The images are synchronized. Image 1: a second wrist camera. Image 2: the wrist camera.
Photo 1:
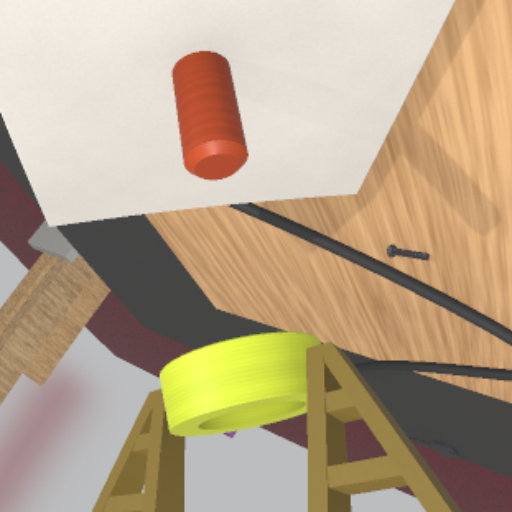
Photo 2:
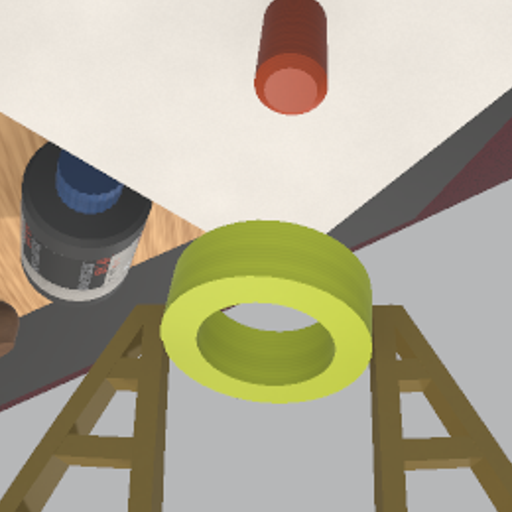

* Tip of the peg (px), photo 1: (217, 167)
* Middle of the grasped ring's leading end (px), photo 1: (240, 360)
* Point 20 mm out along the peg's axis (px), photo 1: (232, 252)
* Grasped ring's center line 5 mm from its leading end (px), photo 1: (246, 388)
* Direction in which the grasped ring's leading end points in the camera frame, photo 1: [-0.22, -0.93, 0.30]
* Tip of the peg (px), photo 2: (290, 90)
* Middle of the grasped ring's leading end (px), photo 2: (272, 291)
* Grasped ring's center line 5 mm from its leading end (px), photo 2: (268, 319)
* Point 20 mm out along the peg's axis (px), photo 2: (286, 158)
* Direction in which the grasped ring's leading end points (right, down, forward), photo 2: [0.07, -0.72, 0.69]
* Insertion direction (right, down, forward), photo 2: [0.03, -0.73, 0.68]
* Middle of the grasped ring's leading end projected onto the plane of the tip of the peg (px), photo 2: (284, 115)
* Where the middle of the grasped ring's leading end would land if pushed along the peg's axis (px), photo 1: (205, 154)

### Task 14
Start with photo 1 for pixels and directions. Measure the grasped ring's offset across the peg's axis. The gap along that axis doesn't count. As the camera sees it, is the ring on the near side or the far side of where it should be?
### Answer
the near side

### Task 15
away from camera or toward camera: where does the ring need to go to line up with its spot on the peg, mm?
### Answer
away from camera, 5.4 mm

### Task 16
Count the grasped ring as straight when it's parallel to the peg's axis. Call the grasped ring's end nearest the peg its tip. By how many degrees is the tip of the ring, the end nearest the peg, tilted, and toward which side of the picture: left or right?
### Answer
2° to the left

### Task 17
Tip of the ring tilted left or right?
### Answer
Left

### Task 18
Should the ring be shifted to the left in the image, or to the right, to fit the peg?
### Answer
It should be shifted to the right.

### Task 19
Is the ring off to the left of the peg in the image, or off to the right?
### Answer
It's off to the left.

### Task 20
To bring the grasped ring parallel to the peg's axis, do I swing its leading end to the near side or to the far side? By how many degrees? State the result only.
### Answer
Near side, 1 degree
